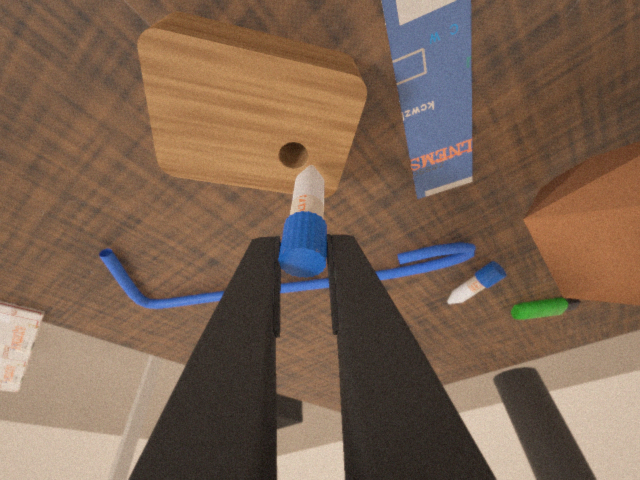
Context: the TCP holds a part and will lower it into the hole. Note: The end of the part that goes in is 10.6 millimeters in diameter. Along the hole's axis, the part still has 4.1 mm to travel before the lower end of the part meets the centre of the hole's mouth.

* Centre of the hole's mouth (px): (293, 156)
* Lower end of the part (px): (311, 168)
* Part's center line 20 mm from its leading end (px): (308, 202)
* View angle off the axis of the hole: 30°
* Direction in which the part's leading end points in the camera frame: [0.04, -0.73, 0.68]
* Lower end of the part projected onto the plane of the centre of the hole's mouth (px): (310, 162)
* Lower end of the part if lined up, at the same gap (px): (293, 161)
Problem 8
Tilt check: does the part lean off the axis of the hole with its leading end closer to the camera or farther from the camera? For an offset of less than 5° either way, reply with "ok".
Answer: ok
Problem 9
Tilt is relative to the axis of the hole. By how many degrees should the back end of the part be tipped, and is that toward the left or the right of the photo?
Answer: 6°, toward the right.
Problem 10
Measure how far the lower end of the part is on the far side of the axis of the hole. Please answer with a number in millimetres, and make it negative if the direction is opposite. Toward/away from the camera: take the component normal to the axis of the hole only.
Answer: 2.8
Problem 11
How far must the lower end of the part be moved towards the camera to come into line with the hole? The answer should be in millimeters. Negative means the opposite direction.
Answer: 2.8
